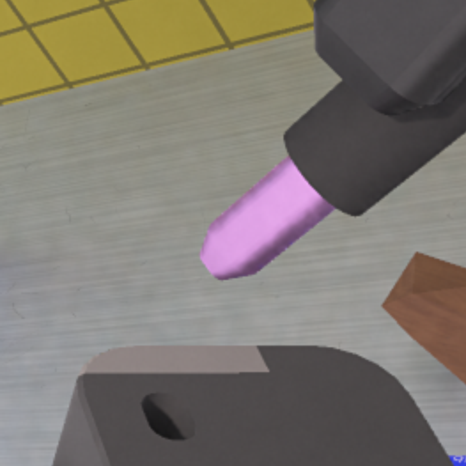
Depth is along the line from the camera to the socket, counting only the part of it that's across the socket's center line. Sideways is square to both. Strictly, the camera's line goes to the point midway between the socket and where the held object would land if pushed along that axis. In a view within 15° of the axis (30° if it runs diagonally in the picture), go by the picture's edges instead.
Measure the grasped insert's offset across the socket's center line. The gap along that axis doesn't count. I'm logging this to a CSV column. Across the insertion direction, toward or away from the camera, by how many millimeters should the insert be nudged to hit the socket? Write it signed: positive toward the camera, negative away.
1.1
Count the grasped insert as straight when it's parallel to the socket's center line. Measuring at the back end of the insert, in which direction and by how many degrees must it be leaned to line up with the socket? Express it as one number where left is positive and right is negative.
+26°
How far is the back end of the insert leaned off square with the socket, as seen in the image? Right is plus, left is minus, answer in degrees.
26°
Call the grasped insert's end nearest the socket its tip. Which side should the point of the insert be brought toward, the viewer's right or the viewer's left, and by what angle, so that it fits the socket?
The viewer's right, 26°
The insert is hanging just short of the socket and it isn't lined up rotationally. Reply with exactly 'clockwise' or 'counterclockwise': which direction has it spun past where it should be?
counterclockwise
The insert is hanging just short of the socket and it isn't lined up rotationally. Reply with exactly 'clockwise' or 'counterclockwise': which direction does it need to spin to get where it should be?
clockwise
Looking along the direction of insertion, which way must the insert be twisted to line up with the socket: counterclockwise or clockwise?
clockwise
